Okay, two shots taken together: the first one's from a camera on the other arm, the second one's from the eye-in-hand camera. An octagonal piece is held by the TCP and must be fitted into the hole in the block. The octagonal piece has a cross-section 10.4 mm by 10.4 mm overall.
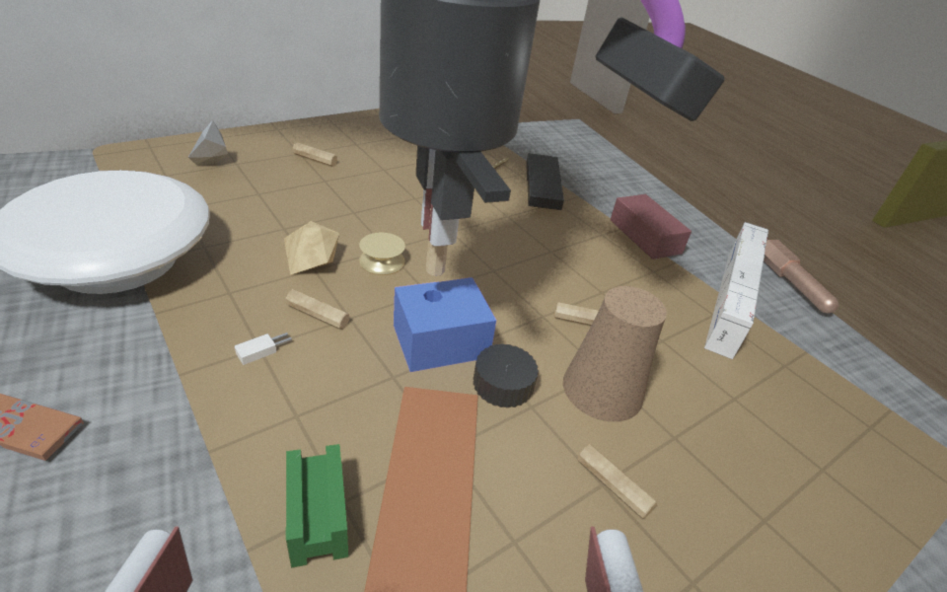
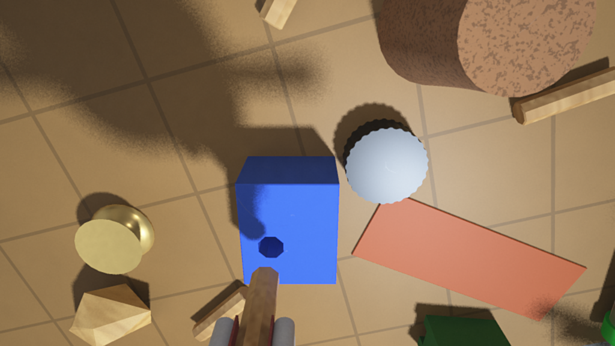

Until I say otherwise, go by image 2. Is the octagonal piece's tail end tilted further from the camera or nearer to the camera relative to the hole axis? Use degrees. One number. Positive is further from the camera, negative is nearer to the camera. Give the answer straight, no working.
0
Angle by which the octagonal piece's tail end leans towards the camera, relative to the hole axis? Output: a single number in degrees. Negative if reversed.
0
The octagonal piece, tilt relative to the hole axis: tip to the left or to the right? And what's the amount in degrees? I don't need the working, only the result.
0 deg
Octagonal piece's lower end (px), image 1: (435, 271)
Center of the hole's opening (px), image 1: (432, 296)
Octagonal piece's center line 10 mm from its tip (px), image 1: (436, 257)
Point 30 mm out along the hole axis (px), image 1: (436, 256)
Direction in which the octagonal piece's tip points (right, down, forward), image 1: [-0.12, 0.77, 0.63]
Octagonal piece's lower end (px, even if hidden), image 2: (265, 276)
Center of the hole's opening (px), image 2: (270, 247)
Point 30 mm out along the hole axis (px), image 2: (262, 296)
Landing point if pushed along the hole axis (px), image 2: (271, 247)
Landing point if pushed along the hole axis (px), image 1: (433, 296)
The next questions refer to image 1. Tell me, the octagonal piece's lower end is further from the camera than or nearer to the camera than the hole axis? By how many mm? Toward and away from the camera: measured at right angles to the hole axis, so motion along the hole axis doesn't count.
0.0 mm
